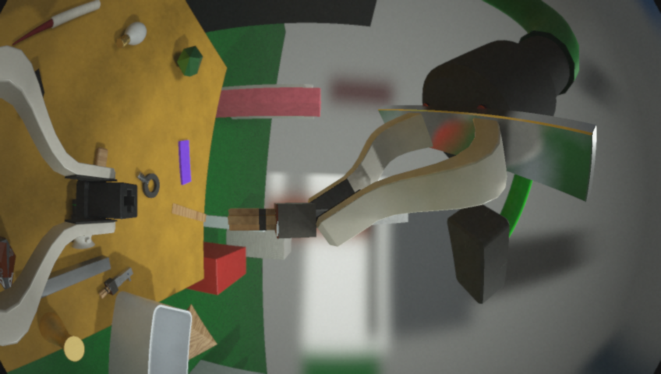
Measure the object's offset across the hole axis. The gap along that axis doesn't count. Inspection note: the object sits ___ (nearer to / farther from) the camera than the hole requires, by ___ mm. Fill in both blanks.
Farther from, 2.9 mm
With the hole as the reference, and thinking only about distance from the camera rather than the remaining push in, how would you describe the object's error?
Further from the camera than the target
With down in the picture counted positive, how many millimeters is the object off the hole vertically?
5.9 mm
